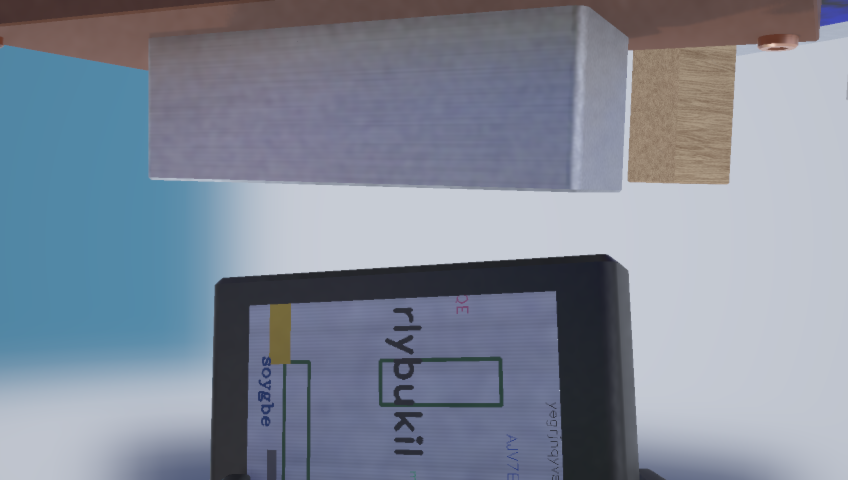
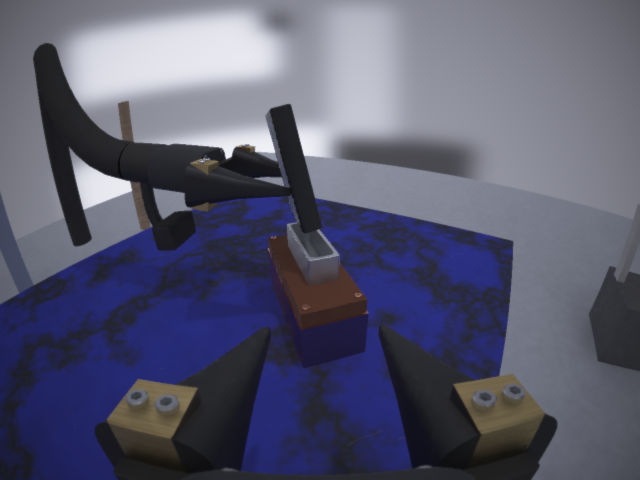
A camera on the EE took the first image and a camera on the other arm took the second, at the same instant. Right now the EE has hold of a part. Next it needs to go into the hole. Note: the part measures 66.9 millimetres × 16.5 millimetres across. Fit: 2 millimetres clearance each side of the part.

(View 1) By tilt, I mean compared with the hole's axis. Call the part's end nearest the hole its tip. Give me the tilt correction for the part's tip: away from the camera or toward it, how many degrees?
Toward the camera, 13°

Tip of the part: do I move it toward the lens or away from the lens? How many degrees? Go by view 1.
Toward the lens, 13°

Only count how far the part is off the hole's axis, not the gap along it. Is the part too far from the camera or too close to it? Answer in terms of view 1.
Too close to the camera, by 5 mm.

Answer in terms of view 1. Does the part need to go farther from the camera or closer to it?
Farther from the camera, by 5 mm.

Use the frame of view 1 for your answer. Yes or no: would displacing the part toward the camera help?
No

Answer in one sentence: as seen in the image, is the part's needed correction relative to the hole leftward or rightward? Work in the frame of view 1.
Its needed correction is leftward.

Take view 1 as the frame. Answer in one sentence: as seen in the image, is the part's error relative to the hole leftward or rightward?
Its error is rightward.

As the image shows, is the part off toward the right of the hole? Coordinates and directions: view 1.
Yes

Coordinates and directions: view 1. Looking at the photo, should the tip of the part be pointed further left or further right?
It should be pointed further right.

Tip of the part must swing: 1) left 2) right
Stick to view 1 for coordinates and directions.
2

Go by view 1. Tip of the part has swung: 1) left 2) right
1
